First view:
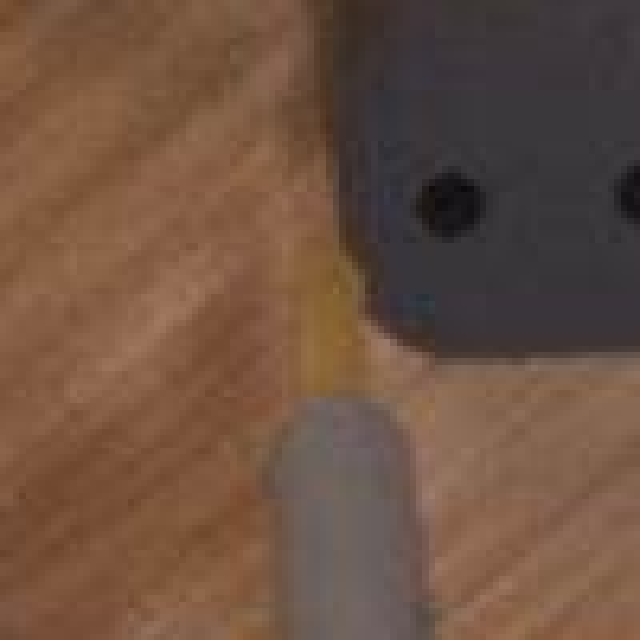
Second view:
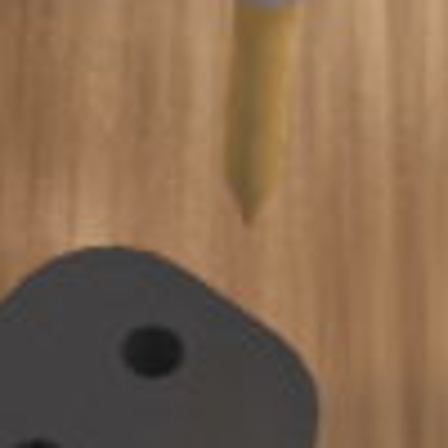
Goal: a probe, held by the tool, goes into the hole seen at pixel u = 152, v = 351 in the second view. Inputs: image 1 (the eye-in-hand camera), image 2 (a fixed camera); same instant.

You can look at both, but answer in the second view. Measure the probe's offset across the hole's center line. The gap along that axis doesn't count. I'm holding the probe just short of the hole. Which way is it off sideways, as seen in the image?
Right.

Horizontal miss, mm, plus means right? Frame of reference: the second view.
7.6 mm

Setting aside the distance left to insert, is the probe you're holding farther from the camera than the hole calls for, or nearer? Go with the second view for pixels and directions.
Farther

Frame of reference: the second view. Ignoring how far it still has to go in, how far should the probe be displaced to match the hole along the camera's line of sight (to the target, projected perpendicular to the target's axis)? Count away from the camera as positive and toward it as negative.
-8.3 mm

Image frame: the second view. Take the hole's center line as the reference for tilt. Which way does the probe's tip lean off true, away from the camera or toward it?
Toward
